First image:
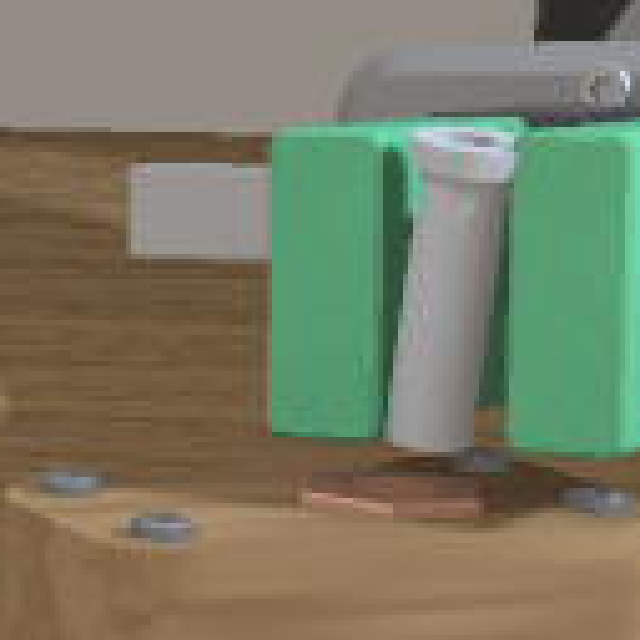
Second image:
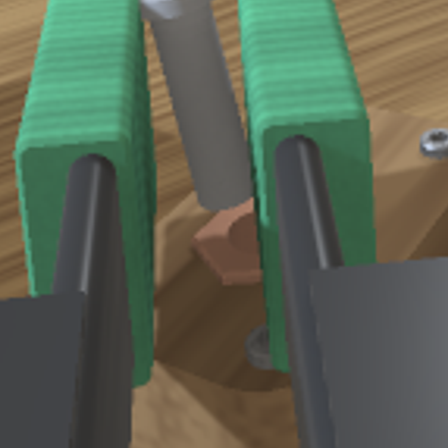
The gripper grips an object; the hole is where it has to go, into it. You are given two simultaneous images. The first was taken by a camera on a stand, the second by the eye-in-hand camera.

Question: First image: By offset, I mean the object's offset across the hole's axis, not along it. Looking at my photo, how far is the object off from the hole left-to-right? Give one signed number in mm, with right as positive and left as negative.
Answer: +2.5 mm
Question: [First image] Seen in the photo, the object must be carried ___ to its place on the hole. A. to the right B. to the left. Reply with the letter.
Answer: B
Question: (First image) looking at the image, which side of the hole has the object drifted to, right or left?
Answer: right
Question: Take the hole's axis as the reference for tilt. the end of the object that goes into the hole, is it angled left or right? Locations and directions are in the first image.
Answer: left
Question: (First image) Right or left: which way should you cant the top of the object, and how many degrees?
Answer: Left, 5 degrees
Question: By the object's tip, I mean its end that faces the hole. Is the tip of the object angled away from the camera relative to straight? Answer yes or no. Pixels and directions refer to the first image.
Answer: yes
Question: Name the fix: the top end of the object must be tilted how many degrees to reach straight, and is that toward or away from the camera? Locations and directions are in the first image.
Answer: 7 degrees away from the camera
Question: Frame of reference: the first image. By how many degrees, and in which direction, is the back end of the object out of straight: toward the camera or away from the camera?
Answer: 7°, toward the camera
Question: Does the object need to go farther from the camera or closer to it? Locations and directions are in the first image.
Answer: Farther from the camera, by 2.1 mm.
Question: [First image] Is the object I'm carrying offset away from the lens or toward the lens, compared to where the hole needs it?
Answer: It's offset toward the lens.
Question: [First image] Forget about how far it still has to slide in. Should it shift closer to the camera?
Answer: No
